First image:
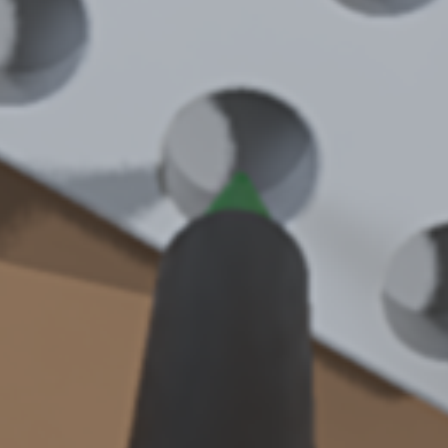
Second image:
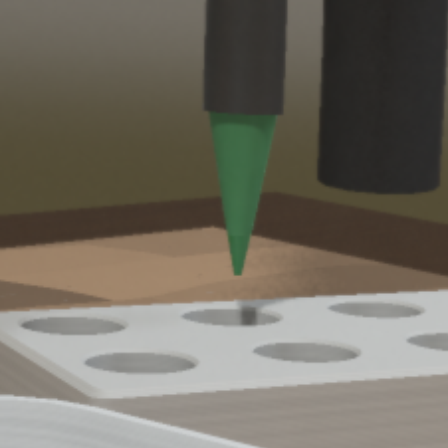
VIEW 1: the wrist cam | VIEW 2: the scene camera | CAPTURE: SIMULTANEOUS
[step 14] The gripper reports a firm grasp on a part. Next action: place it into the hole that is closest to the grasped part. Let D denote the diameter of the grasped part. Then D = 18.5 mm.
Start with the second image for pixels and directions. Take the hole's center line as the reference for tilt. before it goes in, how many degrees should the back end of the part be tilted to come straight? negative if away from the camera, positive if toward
+3°

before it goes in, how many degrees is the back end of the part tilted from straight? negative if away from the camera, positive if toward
-3°

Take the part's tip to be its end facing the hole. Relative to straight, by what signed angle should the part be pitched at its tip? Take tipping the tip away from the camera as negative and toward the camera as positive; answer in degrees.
-3°

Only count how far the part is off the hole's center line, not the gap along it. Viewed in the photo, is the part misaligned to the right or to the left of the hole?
Right

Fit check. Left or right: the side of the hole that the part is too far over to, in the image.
Right

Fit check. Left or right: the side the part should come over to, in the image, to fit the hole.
Left

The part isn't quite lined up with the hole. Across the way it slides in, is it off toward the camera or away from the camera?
toward

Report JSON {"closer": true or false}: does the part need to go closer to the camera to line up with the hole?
{"closer": false}

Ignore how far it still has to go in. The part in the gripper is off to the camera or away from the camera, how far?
To the camera, 0.8 mm.
